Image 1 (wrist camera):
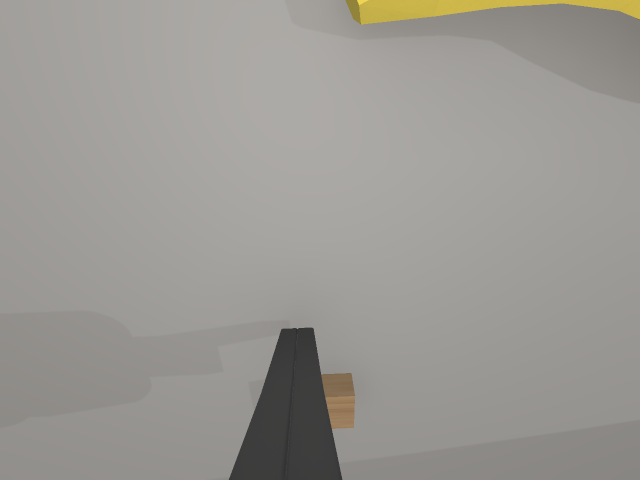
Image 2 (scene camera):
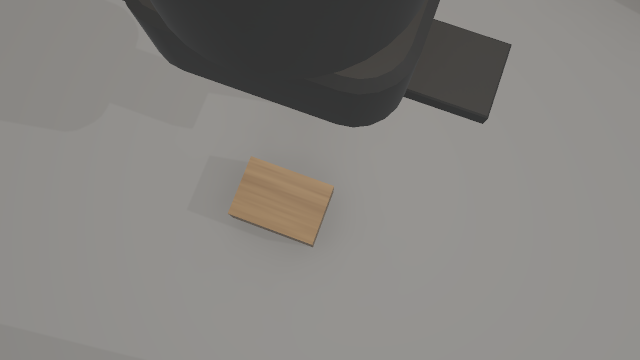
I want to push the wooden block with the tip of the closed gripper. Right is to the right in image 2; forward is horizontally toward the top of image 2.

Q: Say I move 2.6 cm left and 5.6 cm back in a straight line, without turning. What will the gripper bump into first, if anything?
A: The wooden block
